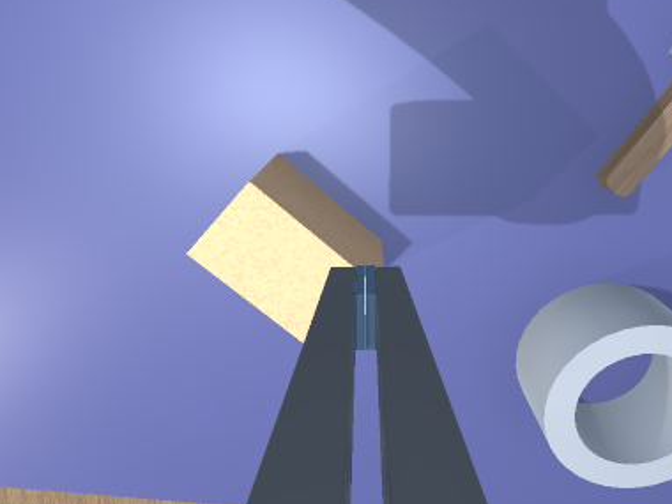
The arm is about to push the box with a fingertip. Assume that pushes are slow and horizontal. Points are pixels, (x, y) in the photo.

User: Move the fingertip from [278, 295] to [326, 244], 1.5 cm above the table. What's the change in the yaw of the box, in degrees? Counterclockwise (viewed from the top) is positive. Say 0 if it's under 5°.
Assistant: 42
